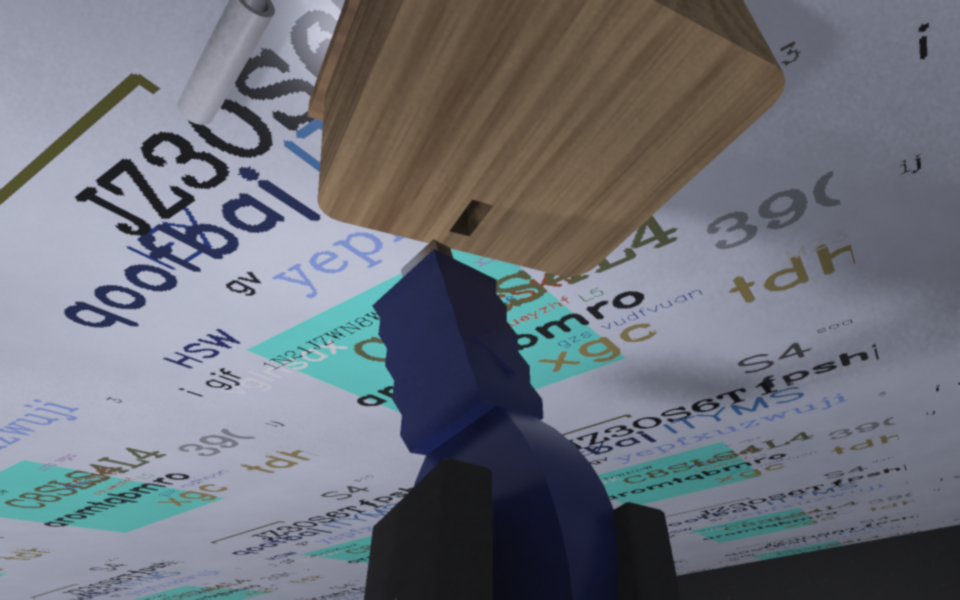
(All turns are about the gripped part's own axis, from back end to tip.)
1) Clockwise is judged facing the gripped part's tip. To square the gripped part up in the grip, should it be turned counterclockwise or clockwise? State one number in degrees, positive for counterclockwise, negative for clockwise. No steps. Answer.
-17.8

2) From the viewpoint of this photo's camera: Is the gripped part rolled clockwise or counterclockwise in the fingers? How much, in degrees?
17.8 deg clockwise

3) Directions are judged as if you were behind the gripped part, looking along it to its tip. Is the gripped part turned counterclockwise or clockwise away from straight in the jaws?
clockwise

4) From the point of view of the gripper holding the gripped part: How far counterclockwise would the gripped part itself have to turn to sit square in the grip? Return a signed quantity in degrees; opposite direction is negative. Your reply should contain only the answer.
17.8
